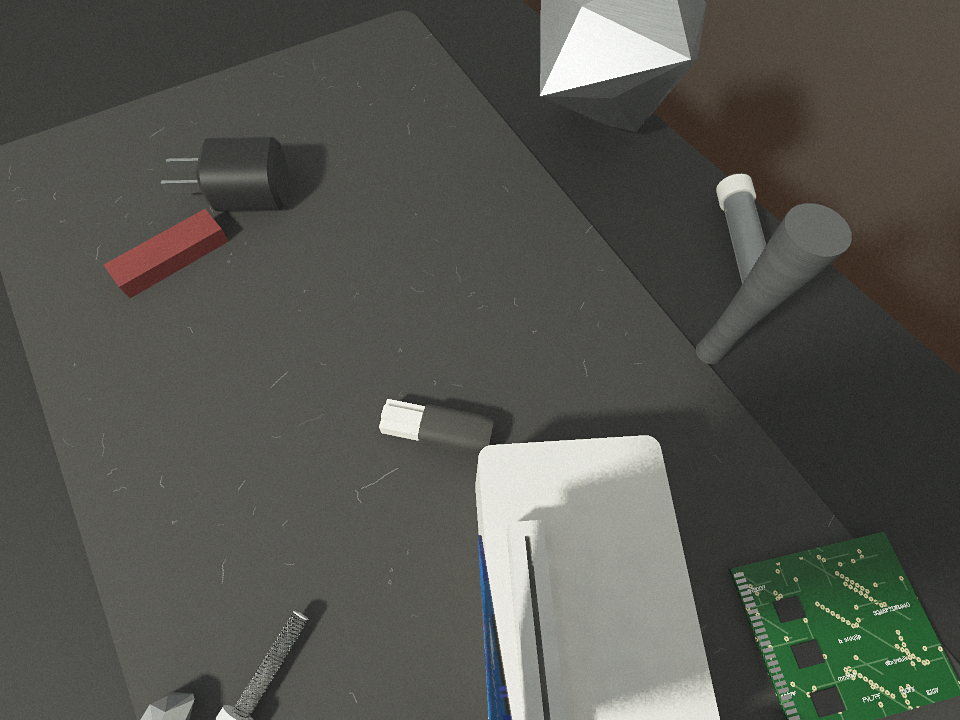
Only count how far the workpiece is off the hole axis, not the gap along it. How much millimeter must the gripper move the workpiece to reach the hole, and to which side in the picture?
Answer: 14 mm to the right
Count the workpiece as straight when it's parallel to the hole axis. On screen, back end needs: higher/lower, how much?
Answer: Higher, 21°
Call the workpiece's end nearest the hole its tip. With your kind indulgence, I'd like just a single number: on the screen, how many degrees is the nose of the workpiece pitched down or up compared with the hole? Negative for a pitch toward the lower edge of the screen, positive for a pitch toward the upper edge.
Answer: +21°
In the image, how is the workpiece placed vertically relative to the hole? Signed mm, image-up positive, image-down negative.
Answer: -1 mm
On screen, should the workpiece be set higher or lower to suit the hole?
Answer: higher
